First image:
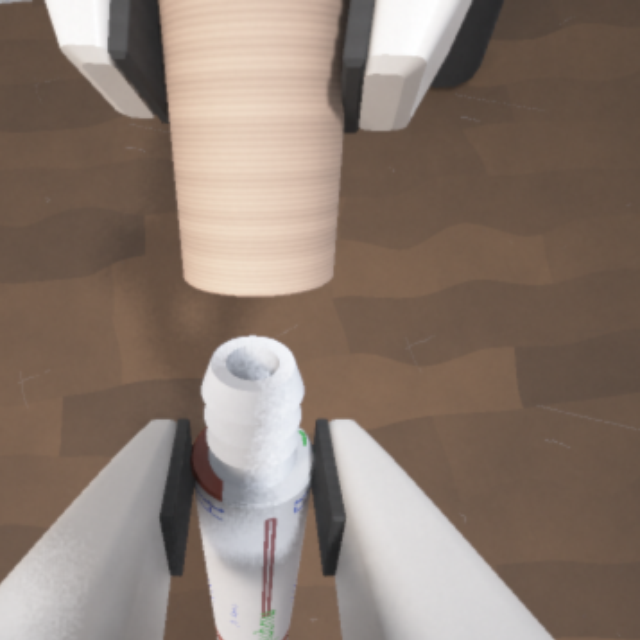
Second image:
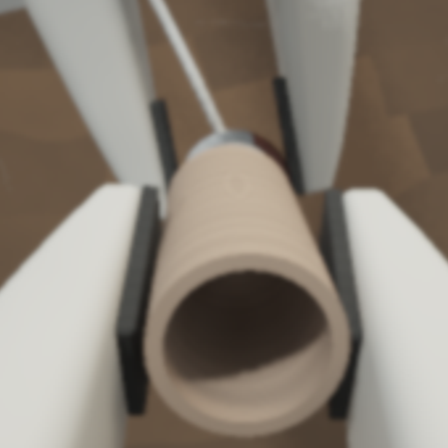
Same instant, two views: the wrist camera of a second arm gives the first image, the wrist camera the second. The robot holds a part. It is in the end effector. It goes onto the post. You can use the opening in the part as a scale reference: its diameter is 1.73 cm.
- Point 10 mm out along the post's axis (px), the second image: [231, 187]
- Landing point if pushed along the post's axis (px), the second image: [231, 203]
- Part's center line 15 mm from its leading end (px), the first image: [257, 152]
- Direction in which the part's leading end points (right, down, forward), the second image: [-0.05, -0.31, 0.95]
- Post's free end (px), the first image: [252, 362]
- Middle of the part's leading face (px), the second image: [229, 206]
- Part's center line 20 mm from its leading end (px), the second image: [235, 249]
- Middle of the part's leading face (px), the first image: [258, 275]
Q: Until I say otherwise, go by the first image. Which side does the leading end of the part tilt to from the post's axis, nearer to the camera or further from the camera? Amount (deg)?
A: 16 degrees nearer
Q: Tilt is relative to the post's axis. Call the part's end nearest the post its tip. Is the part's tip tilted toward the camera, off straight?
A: Yes.
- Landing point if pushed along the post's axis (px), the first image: [257, 350]
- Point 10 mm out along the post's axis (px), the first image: [252, 308]
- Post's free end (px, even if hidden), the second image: [233, 186]
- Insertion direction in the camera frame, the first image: [0.00, 0.66, 0.75]
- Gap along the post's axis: 13 mm
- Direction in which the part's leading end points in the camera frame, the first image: [0.02, 0.84, 0.54]
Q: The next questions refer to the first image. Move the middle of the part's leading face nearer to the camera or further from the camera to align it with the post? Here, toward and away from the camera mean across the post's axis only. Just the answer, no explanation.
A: Nearer
